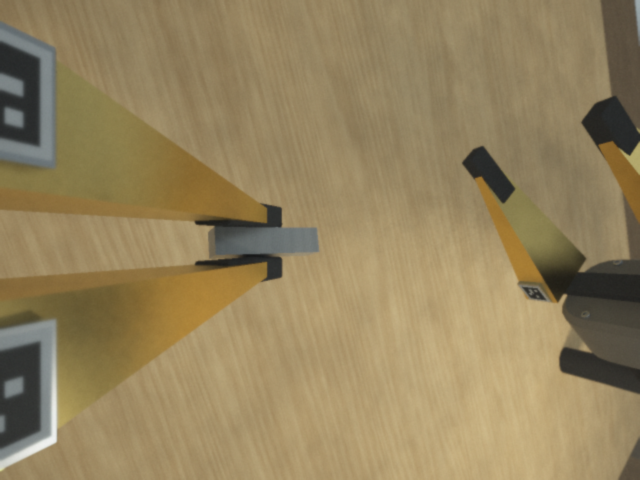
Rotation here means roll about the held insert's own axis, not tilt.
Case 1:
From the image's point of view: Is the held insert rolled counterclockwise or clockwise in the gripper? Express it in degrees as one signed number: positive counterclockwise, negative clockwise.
10.0
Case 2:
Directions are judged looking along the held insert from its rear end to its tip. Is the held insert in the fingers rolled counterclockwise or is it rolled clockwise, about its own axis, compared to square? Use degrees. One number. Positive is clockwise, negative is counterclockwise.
-10.0
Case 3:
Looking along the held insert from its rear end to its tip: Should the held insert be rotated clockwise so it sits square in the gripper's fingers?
yes
